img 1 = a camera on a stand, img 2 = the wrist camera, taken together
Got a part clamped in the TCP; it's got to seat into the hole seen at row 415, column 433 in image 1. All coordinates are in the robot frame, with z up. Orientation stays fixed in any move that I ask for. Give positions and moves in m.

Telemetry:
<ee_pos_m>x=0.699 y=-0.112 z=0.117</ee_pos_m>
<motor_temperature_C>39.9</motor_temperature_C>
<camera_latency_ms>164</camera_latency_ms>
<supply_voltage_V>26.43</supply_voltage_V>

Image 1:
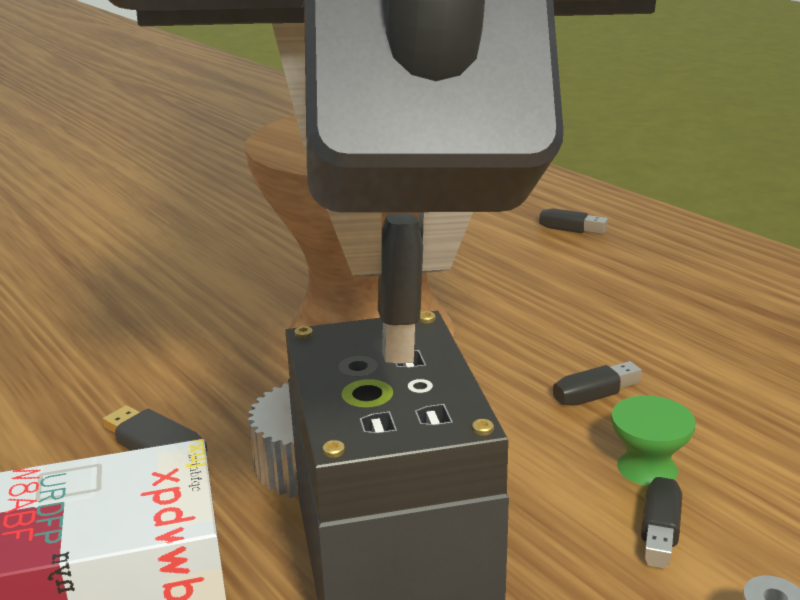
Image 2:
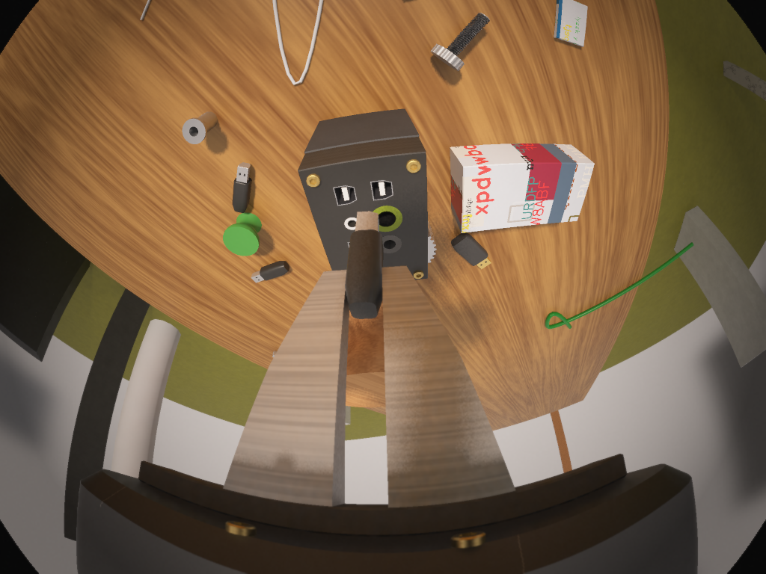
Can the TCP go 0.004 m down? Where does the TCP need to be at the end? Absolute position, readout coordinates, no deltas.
x=0.699 y=-0.112 z=0.113

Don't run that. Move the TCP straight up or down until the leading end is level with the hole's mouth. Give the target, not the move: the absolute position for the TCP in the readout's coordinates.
x=0.699 y=-0.112 z=0.097

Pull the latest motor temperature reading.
39.9 C
